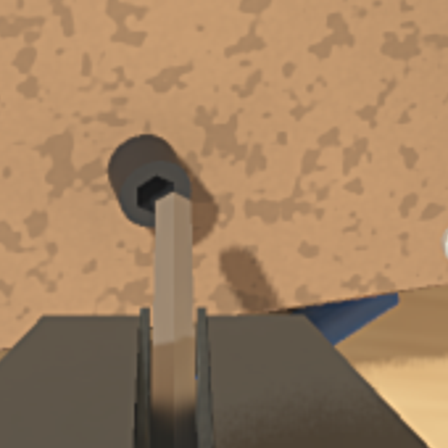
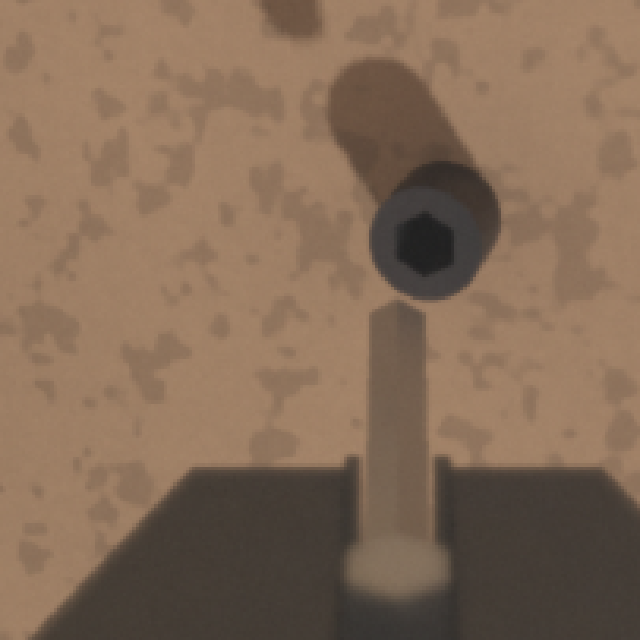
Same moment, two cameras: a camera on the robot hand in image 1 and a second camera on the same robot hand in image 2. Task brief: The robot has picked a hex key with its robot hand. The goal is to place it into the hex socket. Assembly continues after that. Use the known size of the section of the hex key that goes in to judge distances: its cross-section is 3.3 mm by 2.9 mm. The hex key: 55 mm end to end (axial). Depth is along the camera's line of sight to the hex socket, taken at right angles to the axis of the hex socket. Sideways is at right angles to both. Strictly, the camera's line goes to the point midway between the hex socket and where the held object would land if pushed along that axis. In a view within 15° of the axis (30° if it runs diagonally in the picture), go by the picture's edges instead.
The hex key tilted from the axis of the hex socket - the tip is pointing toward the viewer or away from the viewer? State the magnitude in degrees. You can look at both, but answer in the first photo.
Away, 11 degrees
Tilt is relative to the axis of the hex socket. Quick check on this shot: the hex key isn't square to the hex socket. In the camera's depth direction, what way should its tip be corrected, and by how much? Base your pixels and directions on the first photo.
Toward the camera, 11°
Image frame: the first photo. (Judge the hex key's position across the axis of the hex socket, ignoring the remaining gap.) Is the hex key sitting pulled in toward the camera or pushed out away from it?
Pulled in toward the camera, 2.1 mm.
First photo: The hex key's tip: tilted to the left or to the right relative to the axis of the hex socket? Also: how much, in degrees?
Right, 11 degrees
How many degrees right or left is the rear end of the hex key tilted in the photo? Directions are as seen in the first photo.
11° left.
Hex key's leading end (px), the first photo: (173,209)
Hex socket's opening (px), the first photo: (155,194)
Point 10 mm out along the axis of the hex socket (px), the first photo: (186,257)
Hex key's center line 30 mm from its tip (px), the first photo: (173,422)
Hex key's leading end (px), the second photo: (397,325)
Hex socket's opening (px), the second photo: (425,244)
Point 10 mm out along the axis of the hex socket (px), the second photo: (377,309)
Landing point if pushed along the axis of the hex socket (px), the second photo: (426,283)
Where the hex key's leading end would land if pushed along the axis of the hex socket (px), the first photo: (154,171)
